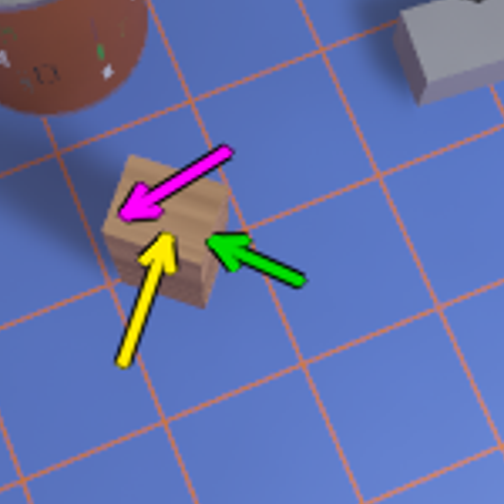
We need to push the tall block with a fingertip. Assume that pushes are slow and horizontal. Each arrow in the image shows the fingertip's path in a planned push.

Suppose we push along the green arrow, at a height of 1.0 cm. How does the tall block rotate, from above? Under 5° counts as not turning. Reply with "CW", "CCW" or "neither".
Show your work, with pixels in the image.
The push goes from (299, 280) to (214, 241).
In the image, it goes mostly left.
The center of mass is at (170, 237). Projected to the push's height, it's at (173, 257).
The push's line passes above the center of mass.
Pushing left, above the center of mass, turns it counterclockwise.
Answer: CCW
